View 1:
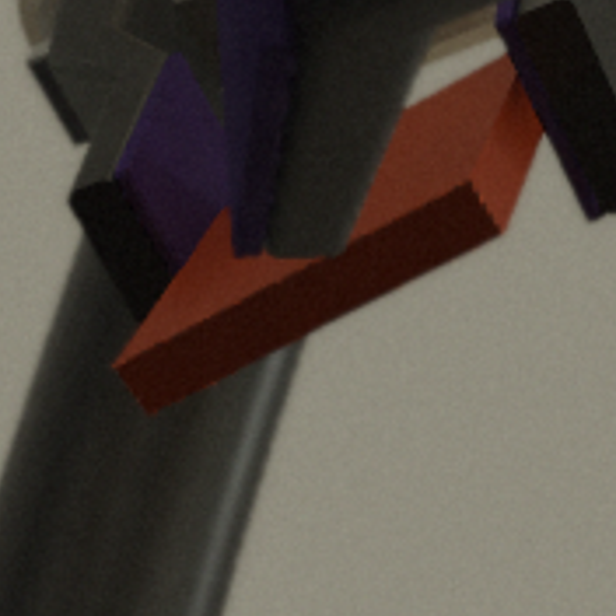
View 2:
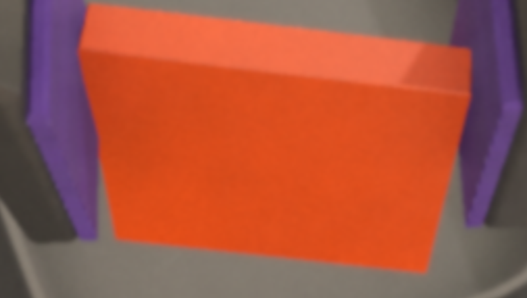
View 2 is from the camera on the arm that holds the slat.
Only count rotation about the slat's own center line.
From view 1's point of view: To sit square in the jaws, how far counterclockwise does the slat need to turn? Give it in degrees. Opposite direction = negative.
-8.2

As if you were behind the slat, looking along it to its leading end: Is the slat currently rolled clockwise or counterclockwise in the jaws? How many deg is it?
clockwise, 8.2 deg

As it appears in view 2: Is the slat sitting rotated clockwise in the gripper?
yes
